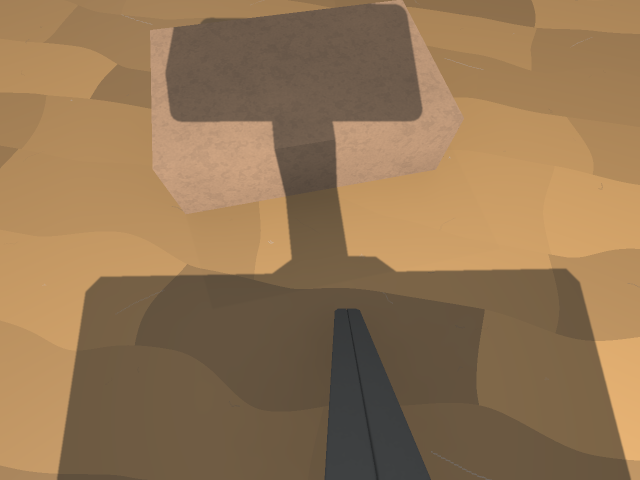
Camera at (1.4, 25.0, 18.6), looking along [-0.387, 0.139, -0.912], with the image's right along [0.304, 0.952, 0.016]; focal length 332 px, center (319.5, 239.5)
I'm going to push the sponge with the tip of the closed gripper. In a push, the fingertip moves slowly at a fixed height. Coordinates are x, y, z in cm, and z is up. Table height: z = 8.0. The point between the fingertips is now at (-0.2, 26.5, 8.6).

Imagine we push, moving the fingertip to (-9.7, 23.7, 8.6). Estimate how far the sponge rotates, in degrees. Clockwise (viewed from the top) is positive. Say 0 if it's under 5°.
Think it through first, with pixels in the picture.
The push goes from (346, 316) to (201, 108).
In the picture, it goes mostly up.
The center of mass is at (298, 102). Projected to the push's height, it's at (299, 117).
The push's line passes left of the center of mass.
Pushing up, left of the center of mass, turns it clockwise.
Answer: 38

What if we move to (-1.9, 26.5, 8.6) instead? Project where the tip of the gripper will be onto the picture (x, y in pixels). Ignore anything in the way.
(328, 265)

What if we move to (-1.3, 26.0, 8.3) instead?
(319, 290)

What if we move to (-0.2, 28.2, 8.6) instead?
(397, 299)
